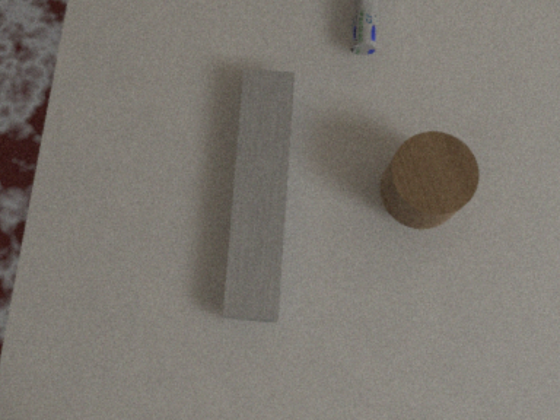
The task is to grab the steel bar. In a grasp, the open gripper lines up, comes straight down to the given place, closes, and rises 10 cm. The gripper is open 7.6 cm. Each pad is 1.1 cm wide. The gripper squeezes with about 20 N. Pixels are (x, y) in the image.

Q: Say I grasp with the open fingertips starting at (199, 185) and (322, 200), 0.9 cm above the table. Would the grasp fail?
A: No
